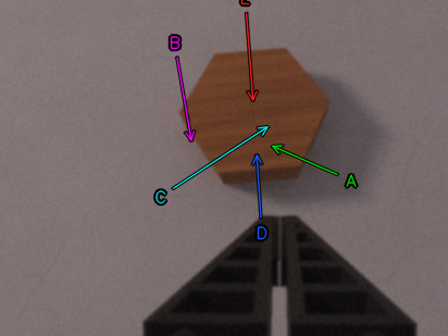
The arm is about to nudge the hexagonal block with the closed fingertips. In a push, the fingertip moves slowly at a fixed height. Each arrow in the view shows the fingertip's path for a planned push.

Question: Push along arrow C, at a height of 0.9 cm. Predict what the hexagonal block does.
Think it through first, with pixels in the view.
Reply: The push goes from [172, 188] to [267, 127].
In the view, it goes mostly right.
The center of mass is at [255, 114].
The push's line passes below the center of mass.
Pushing right, below the center of mass, turns it counterclockwise.
Answer: It slides, and turns counterclockwise by about 20° (seen from above).
